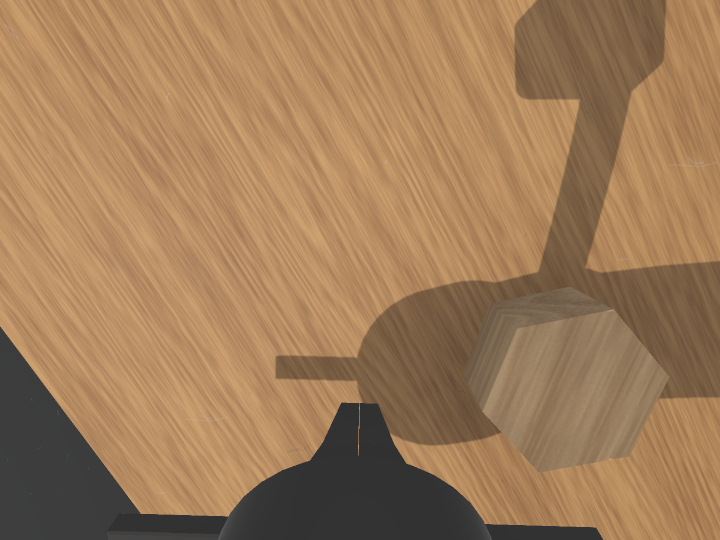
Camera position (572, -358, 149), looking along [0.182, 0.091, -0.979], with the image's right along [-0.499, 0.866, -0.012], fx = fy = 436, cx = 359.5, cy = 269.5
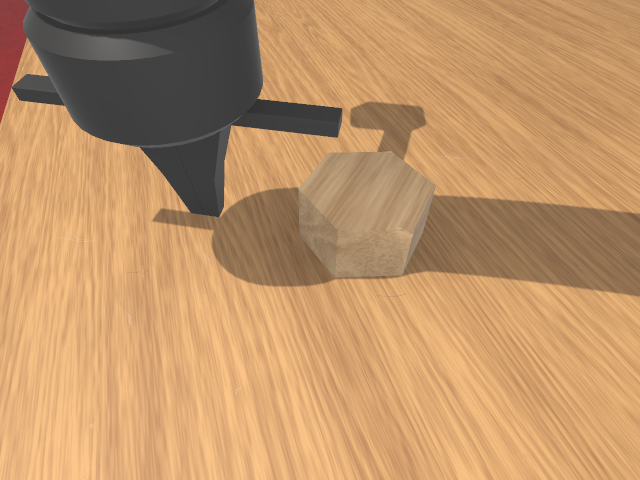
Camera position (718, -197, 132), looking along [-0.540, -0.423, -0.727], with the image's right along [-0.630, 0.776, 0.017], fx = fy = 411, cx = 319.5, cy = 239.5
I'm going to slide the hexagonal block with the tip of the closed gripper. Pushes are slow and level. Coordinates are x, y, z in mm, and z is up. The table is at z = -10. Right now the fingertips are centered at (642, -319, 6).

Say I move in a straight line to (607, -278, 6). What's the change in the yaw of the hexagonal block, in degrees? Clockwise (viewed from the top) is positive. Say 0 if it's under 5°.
0

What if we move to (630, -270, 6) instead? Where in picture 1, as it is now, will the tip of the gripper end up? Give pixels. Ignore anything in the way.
(493, 443)
